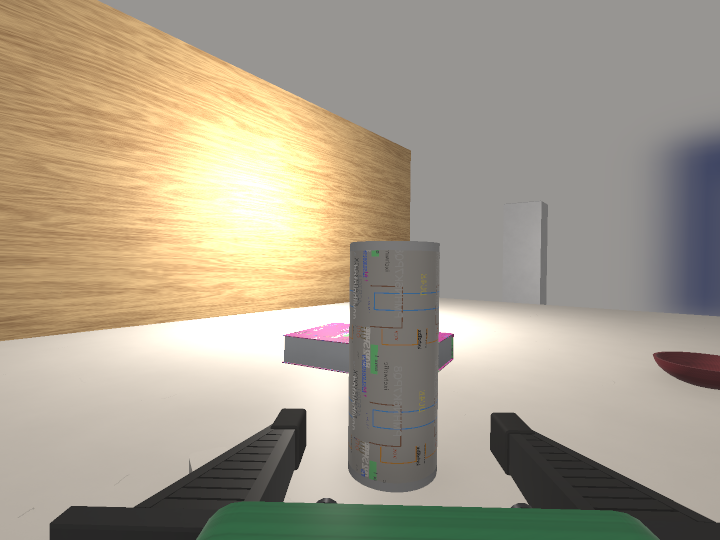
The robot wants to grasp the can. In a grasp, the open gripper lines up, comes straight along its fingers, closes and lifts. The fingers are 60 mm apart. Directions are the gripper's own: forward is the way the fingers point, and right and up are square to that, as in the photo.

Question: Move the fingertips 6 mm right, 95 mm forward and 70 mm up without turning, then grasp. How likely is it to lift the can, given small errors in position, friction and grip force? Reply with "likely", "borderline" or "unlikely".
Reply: borderline
